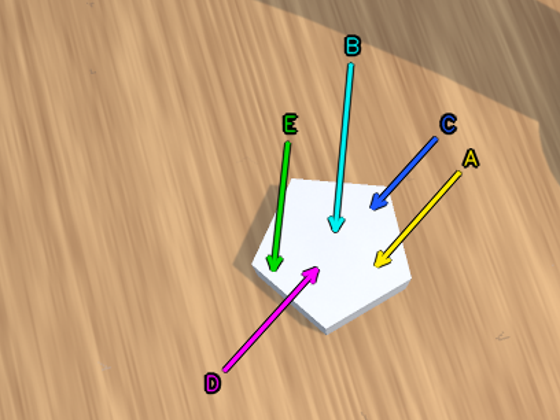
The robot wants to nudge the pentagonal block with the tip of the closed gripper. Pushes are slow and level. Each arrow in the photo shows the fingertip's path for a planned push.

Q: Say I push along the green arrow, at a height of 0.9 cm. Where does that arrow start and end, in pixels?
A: From [287, 143] to [273, 269]

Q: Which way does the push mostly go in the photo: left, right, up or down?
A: down

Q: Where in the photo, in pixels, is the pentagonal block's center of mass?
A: [333, 253]

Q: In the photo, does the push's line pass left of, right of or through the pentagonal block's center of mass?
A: Left of it

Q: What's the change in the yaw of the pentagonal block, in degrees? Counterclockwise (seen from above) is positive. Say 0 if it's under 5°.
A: 47
